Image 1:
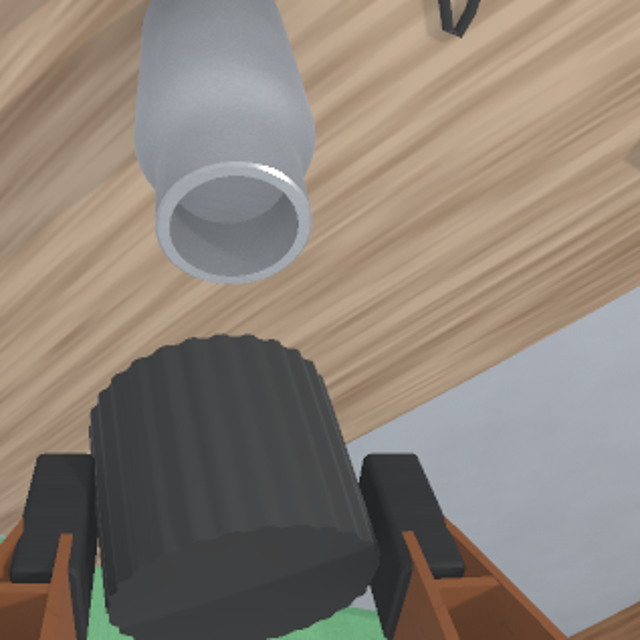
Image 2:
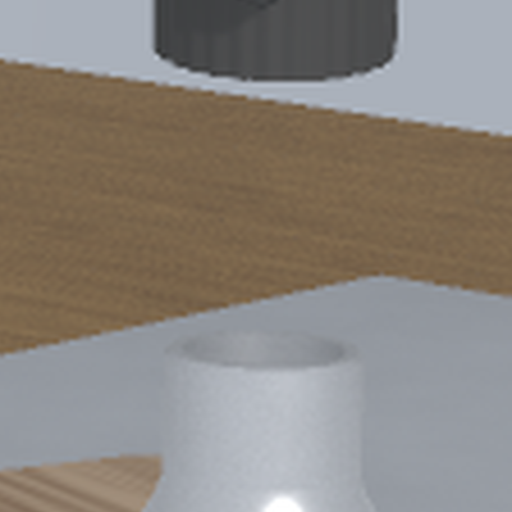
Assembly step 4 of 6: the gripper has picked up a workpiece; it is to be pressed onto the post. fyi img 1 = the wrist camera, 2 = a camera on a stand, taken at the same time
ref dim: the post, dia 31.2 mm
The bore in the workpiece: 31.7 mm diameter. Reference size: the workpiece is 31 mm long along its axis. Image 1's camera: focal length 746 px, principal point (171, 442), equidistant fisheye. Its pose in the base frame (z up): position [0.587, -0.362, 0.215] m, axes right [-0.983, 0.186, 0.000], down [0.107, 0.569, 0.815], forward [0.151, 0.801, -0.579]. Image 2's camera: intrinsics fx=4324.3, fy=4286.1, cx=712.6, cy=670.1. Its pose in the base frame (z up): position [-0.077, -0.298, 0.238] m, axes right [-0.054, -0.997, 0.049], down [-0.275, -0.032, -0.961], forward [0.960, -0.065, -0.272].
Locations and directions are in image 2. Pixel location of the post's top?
(264, 349)
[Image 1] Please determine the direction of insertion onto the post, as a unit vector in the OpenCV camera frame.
[0.00, -0.82, 0.58]
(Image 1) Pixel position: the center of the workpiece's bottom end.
(209, 419)
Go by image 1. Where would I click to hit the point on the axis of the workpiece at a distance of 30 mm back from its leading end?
(245, 593)
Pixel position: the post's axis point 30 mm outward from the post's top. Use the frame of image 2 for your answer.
(268, 161)
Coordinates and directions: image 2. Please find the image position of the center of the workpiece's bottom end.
(274, 48)
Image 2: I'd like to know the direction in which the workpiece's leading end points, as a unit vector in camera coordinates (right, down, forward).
[-0.05, 0.91, 0.40]
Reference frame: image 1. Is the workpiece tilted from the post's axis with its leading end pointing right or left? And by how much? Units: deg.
Left, 7.8°
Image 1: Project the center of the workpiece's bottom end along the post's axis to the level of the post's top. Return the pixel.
(201, 231)
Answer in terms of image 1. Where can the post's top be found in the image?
(234, 228)
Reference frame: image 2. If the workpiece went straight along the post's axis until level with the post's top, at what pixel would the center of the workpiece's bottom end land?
(268, 341)
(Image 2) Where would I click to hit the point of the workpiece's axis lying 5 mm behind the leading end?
(275, 17)
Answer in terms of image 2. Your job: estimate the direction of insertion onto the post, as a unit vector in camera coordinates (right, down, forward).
[-0.05, 0.96, 0.27]
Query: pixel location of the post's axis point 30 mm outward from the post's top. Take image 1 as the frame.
(244, 338)
